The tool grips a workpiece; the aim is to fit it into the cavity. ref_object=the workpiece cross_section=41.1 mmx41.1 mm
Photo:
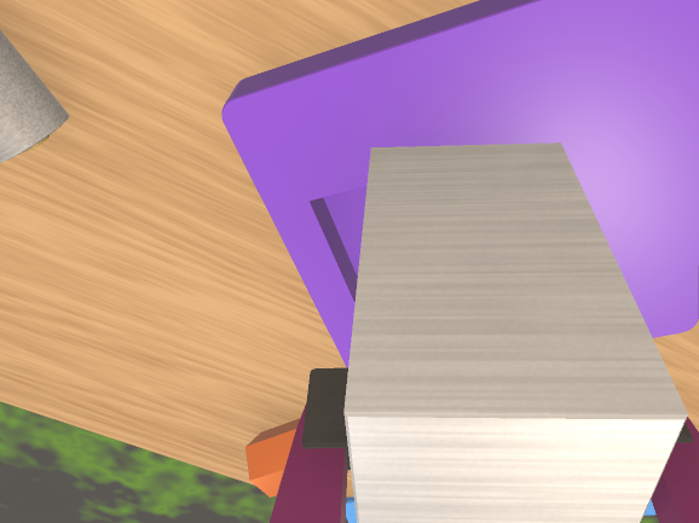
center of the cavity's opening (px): (414, 248)
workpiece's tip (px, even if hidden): (460, 223)
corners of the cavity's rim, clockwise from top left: (309, 201), (477, 155), (509, 290), (363, 321)
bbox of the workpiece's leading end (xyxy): [373, 143, 558, 288]
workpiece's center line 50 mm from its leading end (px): (481, 379)
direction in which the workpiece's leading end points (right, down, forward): [0.05, -0.62, 0.78]
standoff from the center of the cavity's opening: 0.0085 m
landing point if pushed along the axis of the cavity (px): (457, 204)
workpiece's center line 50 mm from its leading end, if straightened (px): (481, 379)
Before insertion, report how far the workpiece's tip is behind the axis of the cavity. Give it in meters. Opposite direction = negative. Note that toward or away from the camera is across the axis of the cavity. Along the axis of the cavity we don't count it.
-0.0123
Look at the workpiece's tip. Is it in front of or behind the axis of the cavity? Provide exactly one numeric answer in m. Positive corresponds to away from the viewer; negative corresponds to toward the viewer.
-0.0123
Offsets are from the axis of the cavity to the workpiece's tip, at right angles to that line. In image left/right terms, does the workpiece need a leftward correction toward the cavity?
Yes
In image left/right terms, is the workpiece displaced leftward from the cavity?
No
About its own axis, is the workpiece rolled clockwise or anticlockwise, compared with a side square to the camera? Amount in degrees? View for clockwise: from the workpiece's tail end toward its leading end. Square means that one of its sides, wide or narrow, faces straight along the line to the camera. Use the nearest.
clockwise, 9°
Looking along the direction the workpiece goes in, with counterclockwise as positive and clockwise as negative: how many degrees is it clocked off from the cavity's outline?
-15°
